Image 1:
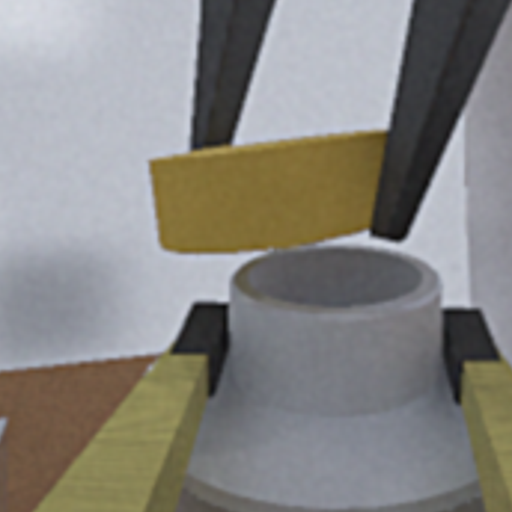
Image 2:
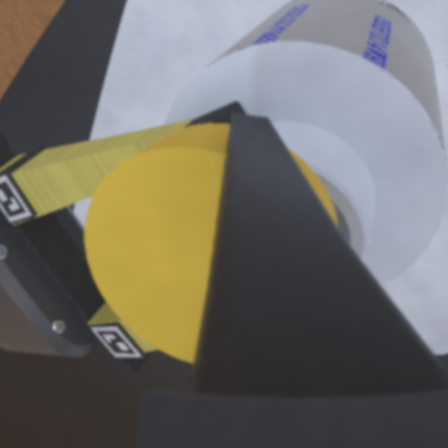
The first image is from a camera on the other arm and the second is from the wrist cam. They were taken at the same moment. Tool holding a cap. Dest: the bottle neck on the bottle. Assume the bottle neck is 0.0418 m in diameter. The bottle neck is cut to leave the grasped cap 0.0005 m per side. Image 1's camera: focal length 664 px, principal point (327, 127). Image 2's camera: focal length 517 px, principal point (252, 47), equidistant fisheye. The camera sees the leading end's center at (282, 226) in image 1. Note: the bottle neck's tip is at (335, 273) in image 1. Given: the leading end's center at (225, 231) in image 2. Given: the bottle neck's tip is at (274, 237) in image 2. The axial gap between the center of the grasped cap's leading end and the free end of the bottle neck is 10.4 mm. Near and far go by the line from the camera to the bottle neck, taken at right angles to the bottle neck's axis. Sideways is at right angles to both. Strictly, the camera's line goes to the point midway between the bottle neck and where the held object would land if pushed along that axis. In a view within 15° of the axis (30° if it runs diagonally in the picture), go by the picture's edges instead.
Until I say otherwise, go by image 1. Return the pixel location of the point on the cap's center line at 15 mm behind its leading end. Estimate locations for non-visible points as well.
(272, 149)
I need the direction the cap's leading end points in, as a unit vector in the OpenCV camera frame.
[0.13, 0.99, 0.01]
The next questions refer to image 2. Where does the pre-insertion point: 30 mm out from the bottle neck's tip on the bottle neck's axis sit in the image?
(231, 330)
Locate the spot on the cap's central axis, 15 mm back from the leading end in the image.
(199, 266)
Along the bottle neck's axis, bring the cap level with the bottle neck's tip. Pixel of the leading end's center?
(240, 205)
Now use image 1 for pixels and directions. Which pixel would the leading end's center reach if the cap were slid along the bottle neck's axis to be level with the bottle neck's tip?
(282, 278)
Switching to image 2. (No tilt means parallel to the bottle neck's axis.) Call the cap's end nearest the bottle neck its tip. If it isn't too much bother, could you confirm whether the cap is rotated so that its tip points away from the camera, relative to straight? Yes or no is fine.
Yes
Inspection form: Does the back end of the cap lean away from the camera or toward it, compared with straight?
The back end leans 9° toward the camera.
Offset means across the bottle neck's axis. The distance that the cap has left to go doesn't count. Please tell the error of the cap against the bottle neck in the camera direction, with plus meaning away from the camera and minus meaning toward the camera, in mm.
-3.9 mm
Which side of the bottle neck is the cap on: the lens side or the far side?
the lens side
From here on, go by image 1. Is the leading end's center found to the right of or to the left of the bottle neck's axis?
left
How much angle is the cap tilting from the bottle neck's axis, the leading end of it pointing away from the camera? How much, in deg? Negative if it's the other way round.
-6
